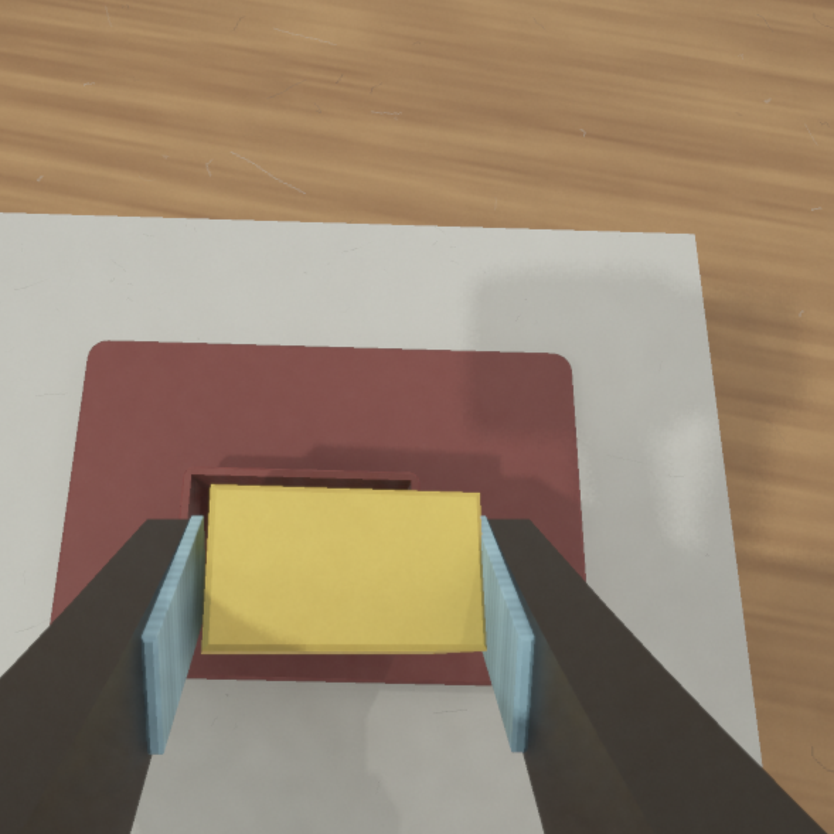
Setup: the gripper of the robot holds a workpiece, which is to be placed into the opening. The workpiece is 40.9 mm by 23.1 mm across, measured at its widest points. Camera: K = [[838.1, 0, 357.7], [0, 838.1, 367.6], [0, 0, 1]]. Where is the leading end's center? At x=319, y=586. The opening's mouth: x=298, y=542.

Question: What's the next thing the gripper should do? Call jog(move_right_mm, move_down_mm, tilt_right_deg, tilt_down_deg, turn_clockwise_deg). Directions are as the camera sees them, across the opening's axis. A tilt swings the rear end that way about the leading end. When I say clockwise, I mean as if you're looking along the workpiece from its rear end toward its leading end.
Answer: jog(-4.4, -8.7, -9, 0, 2)

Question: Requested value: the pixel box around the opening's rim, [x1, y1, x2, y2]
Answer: [179, 474, 411, 614]

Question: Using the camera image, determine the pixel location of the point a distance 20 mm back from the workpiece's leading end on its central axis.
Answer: x=336, y=575

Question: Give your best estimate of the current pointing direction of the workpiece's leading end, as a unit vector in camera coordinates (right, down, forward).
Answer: [-0.17, 0.33, 0.93]

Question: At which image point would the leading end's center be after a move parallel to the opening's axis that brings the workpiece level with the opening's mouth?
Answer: x=320, y=589

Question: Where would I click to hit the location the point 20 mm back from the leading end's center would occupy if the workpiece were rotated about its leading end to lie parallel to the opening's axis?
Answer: x=317, y=575

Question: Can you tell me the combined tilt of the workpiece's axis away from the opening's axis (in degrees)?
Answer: 8.8
